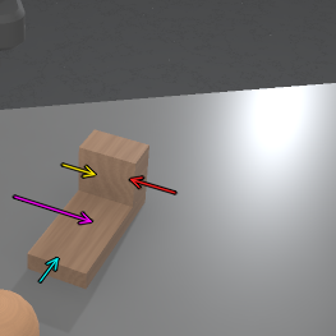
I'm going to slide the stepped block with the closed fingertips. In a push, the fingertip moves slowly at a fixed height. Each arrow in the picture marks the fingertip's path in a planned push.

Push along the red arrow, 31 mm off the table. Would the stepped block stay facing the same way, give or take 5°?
No

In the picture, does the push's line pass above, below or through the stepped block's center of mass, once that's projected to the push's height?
Above it

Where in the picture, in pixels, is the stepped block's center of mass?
(99, 202)

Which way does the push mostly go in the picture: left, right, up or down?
left
